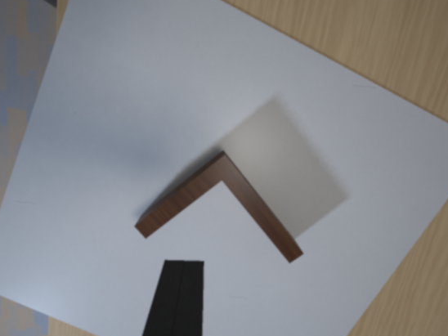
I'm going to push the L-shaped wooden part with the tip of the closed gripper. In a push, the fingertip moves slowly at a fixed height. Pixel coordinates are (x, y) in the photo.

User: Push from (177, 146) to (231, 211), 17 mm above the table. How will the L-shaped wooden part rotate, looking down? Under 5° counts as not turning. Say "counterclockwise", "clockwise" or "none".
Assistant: none
